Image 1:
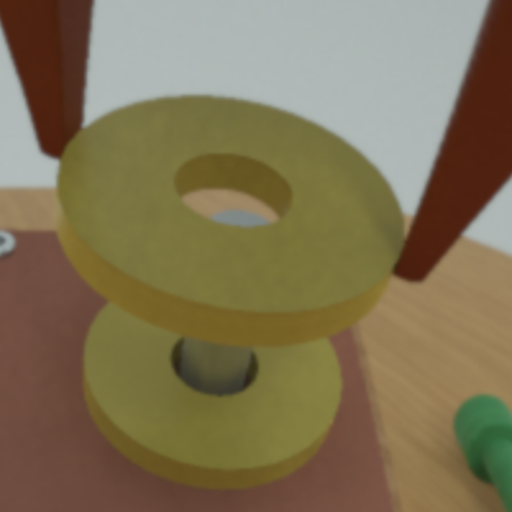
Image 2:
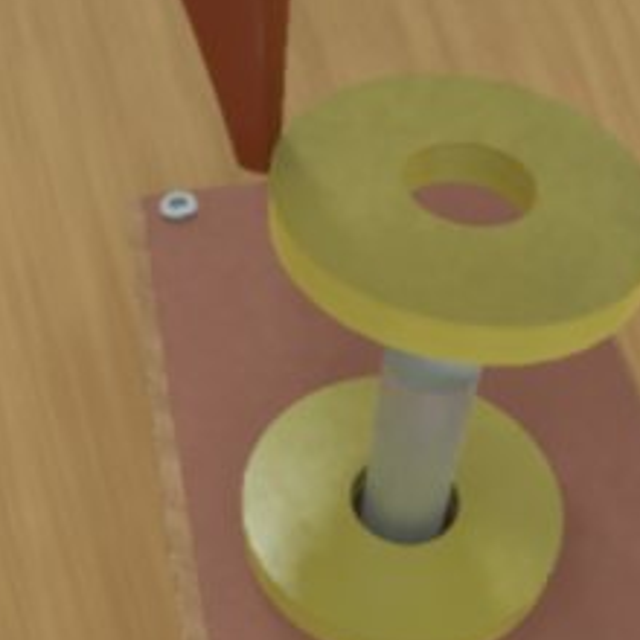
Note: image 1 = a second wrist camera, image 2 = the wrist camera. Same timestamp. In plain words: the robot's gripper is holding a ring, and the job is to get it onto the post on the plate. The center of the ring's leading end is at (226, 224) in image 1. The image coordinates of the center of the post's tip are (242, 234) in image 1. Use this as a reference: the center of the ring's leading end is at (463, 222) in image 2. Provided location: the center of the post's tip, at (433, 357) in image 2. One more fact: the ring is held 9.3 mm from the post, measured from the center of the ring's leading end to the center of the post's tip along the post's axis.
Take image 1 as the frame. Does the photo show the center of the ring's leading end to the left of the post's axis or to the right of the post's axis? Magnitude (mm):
2.0 mm left
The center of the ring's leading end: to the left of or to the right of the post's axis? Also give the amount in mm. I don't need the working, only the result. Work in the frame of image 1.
2.0 mm left
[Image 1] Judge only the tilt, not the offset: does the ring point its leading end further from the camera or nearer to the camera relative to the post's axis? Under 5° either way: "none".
none
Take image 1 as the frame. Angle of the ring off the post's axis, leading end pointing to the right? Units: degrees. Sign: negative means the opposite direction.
0
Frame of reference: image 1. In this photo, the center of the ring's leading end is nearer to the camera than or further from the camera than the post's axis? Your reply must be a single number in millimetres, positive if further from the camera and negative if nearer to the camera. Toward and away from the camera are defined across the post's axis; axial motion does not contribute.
-10.0
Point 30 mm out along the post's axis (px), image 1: (283, 29)
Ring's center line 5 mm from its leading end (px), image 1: (233, 189)
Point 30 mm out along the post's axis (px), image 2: (479, 107)
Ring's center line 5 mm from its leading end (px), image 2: (470, 184)
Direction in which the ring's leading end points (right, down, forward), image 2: [-0.02, 0.49, 0.87]
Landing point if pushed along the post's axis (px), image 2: (450, 289)
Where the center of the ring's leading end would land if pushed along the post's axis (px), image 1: (215, 282)
